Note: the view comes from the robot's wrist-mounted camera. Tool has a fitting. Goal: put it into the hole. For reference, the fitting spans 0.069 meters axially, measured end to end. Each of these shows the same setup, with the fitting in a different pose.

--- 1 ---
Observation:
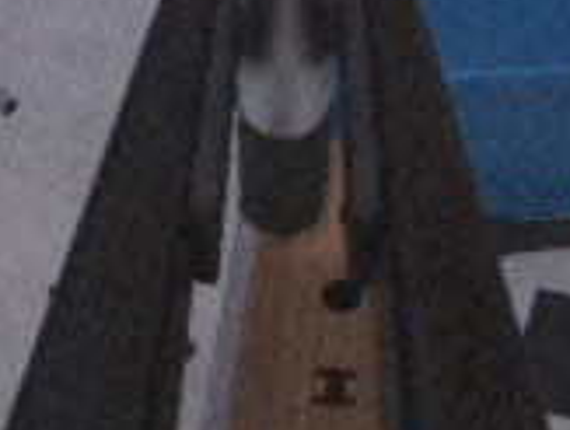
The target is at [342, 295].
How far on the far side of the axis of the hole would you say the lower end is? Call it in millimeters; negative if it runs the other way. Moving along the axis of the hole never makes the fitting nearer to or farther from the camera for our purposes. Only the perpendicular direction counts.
4
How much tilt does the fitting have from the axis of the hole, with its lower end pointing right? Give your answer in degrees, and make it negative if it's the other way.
-1
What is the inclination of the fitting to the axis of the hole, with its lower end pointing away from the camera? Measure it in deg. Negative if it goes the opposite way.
0
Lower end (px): [280, 227]
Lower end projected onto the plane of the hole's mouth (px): [279, 271]

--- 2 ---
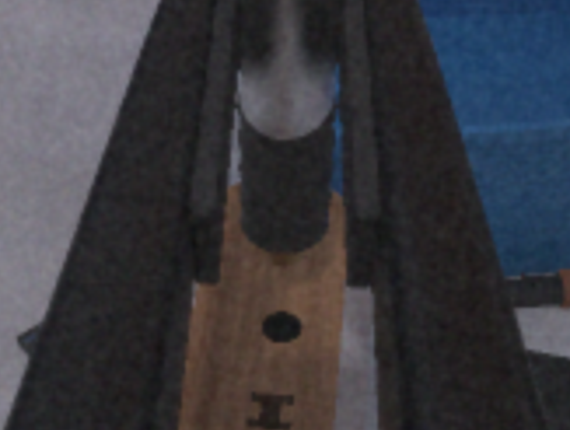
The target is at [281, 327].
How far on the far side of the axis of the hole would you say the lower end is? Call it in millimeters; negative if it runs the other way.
0
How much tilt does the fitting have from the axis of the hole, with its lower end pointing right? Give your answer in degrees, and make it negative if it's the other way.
0
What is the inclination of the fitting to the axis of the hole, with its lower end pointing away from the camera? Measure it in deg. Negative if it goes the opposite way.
0
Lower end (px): [283, 250]
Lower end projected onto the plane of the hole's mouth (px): [281, 327]

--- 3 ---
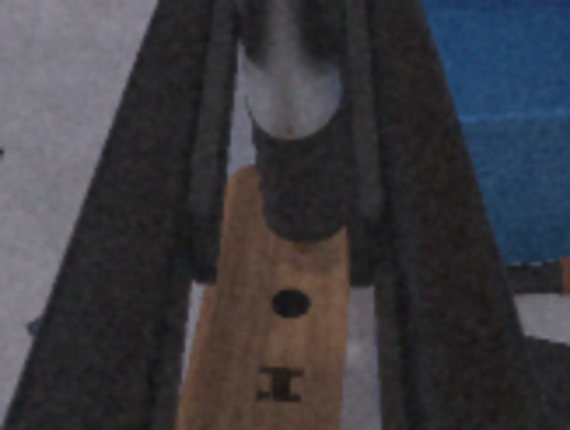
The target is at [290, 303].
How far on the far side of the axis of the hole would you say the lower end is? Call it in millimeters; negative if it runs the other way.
-3
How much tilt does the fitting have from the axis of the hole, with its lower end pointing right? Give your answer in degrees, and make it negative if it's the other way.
4
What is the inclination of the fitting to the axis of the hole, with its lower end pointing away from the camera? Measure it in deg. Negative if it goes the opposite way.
3
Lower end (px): [309, 237]
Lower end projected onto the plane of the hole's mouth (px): [304, 320]

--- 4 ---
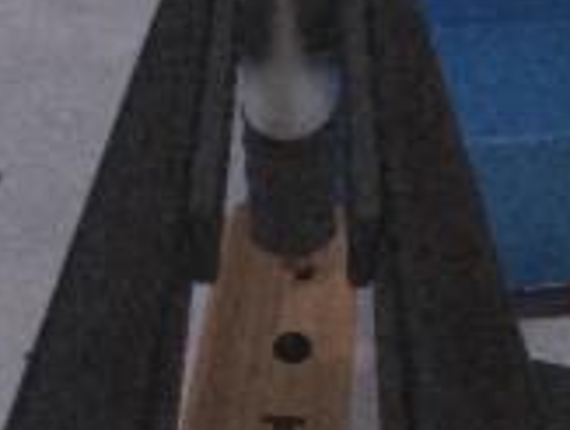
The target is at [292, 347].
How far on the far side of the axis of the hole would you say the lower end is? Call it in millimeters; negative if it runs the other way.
3
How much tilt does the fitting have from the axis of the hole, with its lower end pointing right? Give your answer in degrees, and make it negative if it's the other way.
1
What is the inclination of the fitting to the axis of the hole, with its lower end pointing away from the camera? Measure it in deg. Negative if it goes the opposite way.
-1
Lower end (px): [292, 255]
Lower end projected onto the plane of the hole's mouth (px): [291, 332]

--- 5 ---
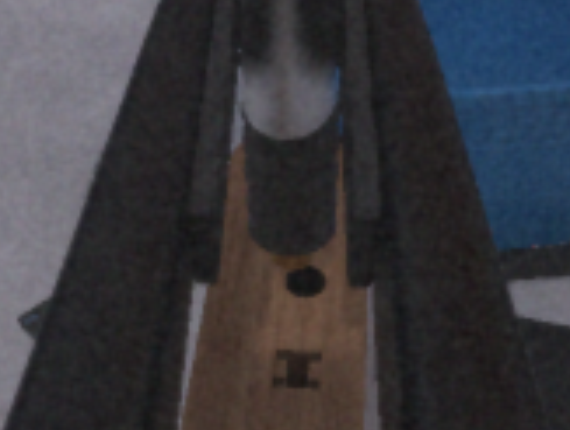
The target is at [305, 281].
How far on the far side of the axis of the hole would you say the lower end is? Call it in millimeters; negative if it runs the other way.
-3
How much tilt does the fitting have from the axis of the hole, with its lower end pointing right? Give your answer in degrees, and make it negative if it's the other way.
2
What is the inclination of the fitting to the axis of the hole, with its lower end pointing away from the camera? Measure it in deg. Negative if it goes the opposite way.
-1
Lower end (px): [292, 254]
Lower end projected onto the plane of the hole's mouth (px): [290, 296]
